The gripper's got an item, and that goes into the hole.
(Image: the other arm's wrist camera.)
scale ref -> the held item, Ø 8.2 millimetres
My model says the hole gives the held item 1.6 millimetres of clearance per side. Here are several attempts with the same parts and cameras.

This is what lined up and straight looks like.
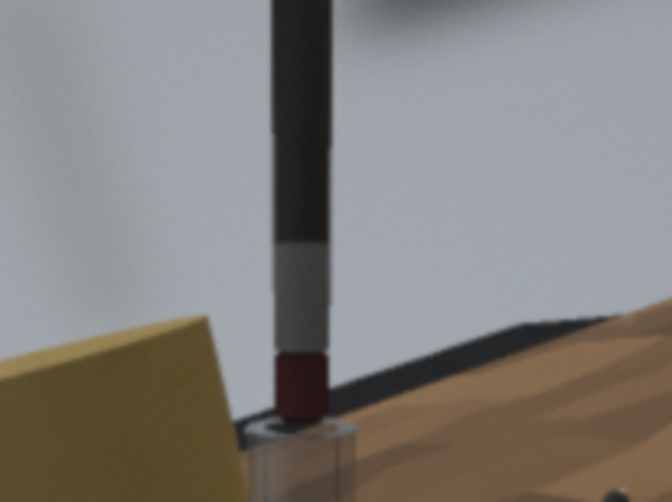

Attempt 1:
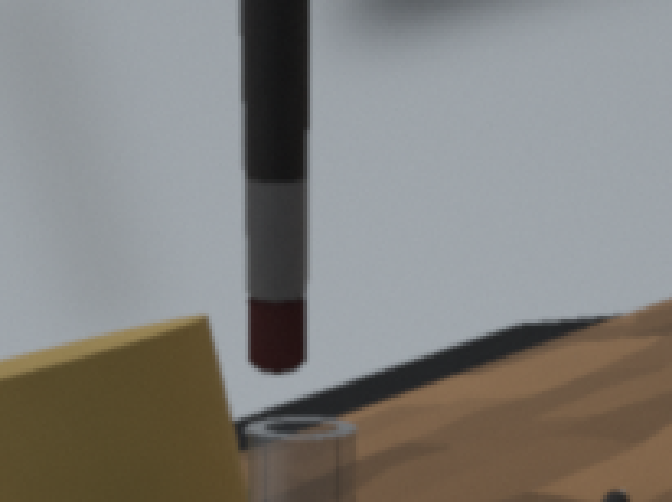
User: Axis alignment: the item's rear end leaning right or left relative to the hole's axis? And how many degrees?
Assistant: 0°
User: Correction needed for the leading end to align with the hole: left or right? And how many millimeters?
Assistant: 3.5 mm right

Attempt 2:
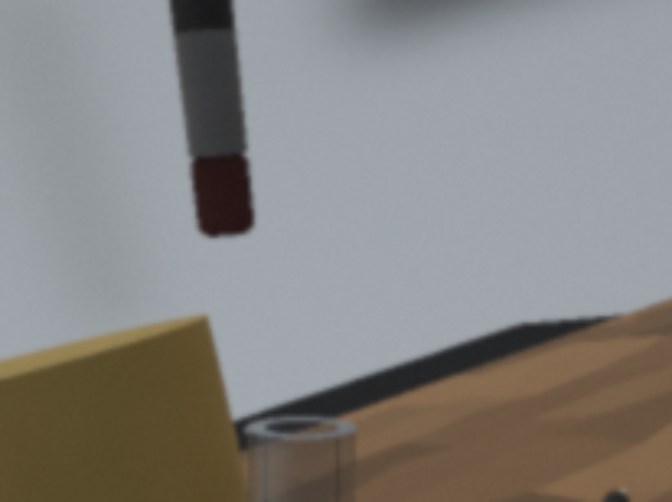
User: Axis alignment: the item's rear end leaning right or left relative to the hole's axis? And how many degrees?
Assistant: 5° left
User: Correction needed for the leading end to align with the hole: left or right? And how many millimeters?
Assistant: 10.5 mm right

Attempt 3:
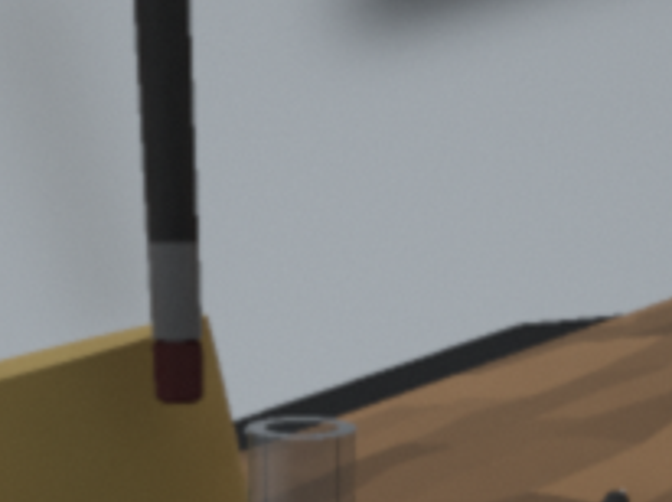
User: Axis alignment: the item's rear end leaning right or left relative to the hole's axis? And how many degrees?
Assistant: 0°
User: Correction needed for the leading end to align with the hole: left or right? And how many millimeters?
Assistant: 19.0 mm right

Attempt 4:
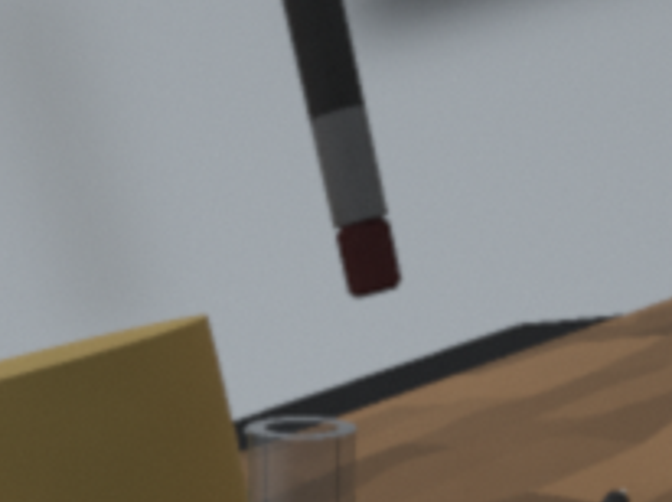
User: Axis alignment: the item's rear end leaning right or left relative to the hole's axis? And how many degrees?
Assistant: 14° left
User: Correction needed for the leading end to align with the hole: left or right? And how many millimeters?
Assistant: 10.9 mm left

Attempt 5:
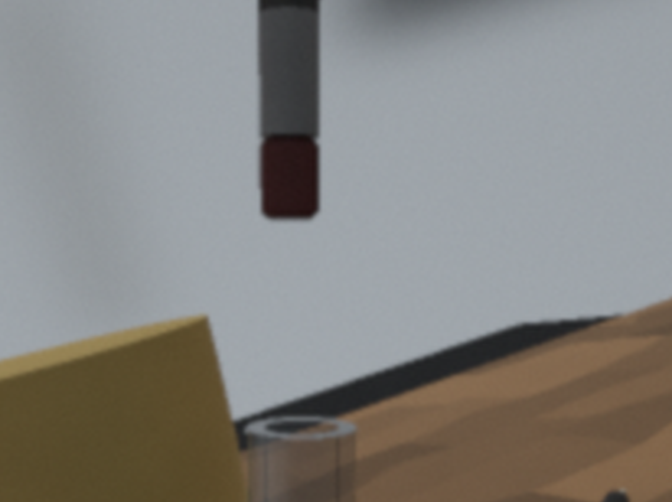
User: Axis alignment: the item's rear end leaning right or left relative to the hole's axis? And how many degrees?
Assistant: 0°
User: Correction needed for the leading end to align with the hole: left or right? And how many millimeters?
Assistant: 1.7 mm right

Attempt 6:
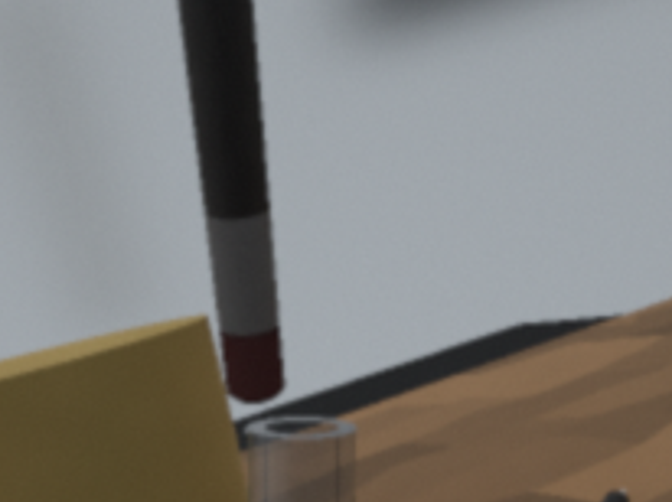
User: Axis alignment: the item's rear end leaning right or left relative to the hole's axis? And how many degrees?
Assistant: 4° left
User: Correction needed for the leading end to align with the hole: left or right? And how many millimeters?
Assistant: 6.5 mm right
